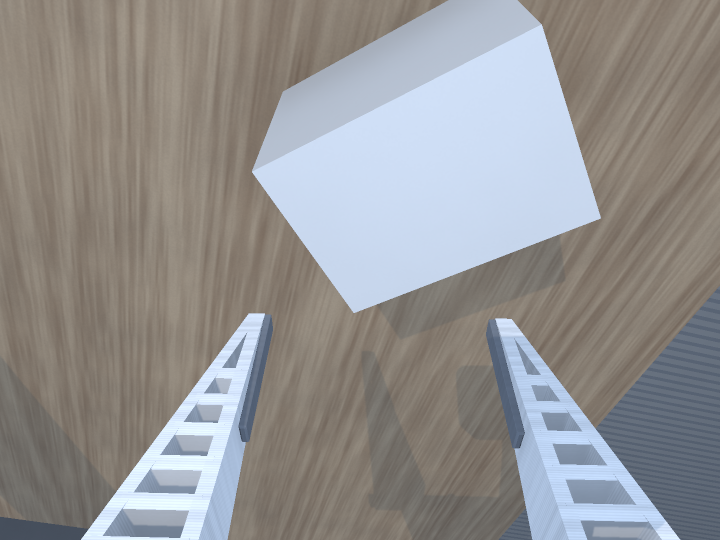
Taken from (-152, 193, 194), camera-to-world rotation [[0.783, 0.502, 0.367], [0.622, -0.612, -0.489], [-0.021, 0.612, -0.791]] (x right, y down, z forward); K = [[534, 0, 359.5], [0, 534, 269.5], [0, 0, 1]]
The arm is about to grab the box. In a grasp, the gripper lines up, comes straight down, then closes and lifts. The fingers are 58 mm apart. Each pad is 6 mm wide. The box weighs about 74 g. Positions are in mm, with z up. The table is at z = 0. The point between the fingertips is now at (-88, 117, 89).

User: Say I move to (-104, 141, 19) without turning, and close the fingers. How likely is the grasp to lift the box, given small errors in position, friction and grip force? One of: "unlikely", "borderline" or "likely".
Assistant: unlikely

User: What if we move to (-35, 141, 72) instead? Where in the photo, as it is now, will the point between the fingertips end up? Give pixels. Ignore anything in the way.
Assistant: (559, 321)

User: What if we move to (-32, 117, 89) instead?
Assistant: (517, 407)
